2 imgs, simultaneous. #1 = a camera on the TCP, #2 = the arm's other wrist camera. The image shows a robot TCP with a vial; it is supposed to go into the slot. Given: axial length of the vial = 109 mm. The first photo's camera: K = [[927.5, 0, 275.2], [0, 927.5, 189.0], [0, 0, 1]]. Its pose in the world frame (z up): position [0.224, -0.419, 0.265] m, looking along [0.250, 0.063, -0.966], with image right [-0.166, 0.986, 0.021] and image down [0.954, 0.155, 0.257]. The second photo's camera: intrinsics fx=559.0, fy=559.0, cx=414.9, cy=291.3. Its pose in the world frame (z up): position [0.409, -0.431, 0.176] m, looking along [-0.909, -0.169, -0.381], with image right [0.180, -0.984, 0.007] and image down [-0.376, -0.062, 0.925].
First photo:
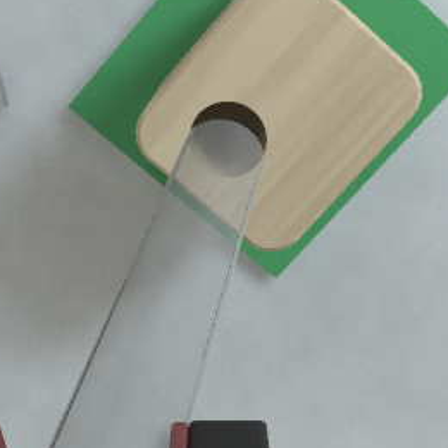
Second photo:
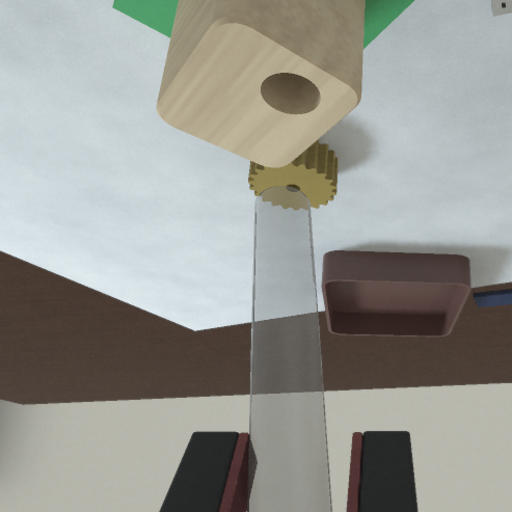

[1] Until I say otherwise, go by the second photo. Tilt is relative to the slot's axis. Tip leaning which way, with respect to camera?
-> Away from the camera.

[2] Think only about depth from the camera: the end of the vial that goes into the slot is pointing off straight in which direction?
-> Away from the camera

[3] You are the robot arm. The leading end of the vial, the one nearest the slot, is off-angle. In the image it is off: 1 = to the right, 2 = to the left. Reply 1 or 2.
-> 2

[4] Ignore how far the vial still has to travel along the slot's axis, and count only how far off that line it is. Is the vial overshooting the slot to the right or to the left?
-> right

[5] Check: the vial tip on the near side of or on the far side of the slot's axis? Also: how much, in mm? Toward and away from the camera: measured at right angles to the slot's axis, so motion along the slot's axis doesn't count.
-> Far side, 5.0 mm

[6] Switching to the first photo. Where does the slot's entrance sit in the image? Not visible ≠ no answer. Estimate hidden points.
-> (227, 139)

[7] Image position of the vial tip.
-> (224, 153)

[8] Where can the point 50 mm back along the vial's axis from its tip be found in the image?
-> (163, 321)

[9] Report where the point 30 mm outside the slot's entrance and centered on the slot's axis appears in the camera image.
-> (223, 170)

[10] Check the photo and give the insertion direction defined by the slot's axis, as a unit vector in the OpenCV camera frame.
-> [-0.02, -0.26, 0.97]

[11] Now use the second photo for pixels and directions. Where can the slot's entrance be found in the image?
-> (290, 94)

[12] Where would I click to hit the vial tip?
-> (282, 205)

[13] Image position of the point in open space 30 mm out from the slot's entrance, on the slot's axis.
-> (282, 177)

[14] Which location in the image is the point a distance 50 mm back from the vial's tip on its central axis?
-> (286, 345)

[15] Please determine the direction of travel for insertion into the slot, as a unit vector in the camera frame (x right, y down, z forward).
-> [-0.01, -0.92, 0.38]

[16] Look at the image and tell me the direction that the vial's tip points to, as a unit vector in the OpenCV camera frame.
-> [-0.17, -0.76, 0.63]

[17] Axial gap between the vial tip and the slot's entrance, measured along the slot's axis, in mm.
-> 36.1 mm

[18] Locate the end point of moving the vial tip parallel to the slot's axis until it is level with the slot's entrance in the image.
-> (292, 105)

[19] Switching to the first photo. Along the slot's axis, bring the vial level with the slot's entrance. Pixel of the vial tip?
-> (229, 118)

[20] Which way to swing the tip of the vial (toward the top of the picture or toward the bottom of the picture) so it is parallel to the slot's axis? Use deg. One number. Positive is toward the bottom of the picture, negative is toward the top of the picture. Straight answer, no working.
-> 17.4

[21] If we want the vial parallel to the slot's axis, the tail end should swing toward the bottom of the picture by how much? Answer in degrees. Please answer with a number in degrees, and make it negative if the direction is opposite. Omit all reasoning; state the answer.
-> -17.4

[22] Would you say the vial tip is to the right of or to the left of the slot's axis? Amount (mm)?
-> Right, 0.5 mm
